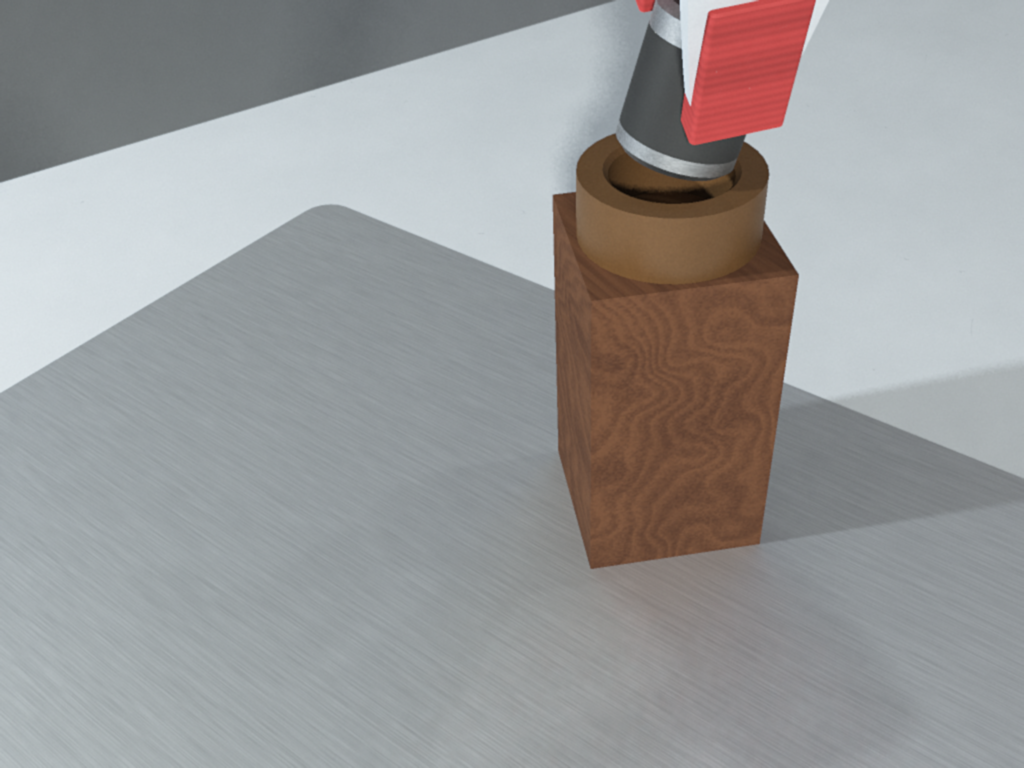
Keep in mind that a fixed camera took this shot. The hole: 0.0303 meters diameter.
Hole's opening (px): x=671, y=168
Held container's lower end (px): x=672, y=155
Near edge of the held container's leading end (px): x=672, y=177
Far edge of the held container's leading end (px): x=672, y=134
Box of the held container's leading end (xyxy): [621, 130, 722, 181]
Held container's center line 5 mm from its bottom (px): x=679, y=135
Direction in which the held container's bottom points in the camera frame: [-0.22, 0.78, 0.58]
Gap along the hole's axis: 4 mm

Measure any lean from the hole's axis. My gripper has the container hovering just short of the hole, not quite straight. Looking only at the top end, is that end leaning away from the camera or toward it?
Away from the camera.

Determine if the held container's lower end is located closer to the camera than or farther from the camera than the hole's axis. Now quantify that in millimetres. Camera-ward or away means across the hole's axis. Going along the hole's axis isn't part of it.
0 mm

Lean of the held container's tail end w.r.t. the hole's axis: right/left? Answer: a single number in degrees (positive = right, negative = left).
15.0

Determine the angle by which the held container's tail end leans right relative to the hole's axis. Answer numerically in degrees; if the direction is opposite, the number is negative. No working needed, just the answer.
15.0
